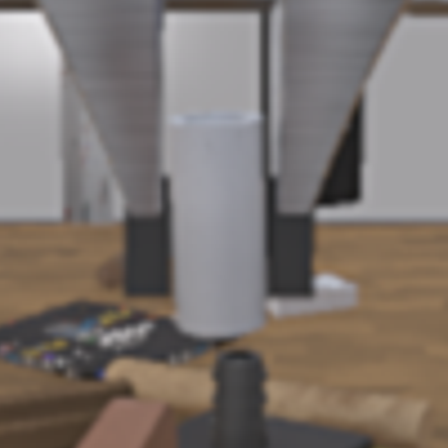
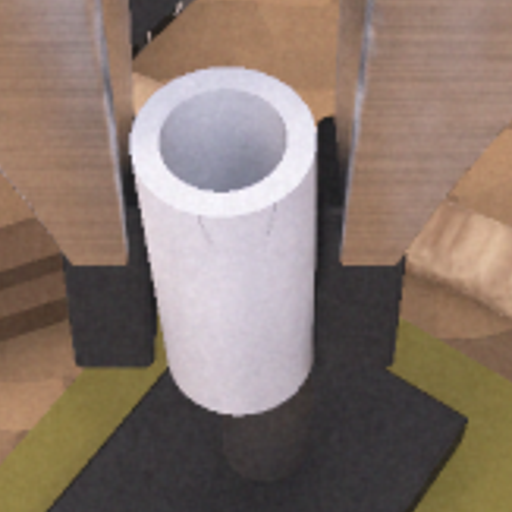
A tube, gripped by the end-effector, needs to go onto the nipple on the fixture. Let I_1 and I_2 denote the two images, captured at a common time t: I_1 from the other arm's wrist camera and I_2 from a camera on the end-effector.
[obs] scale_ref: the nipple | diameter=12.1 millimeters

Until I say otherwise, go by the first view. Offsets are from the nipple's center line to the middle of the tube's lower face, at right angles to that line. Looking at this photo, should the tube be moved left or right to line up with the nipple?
It should be moved right.
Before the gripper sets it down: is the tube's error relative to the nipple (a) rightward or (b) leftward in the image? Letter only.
b
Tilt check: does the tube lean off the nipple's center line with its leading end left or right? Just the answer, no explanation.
Right
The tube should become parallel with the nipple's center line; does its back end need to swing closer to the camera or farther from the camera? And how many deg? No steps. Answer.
1° farther
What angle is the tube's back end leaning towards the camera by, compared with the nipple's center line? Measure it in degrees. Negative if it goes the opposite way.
1
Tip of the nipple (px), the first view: (239, 355)
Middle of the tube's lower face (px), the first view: (222, 323)
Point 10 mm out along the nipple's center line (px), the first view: (239, 307)
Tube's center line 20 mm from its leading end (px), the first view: (218, 226)
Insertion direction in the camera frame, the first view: [-0.02, 0.96, 0.29]
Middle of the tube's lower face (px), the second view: (240, 349)
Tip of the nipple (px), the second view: (267, 373)
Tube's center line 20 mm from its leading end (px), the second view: (233, 260)
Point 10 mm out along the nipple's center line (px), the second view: (268, 333)
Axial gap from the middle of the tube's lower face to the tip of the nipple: 7 mm
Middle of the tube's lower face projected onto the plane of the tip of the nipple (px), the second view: (240, 376)
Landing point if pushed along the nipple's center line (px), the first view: (222, 356)
